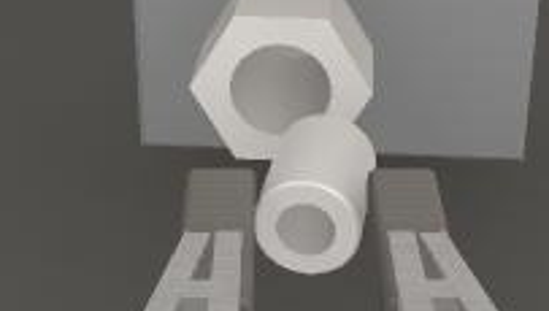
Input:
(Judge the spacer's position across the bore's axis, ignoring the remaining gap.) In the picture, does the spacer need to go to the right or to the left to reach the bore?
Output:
It needs to go to the left.
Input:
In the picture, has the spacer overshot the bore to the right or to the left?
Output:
It has overshot to the right.
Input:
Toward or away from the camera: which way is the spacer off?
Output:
Away from the camera
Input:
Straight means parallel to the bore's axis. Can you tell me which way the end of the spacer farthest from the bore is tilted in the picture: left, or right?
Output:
Left
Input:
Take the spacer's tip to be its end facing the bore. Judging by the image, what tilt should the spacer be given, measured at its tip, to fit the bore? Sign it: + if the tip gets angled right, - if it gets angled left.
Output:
-6°
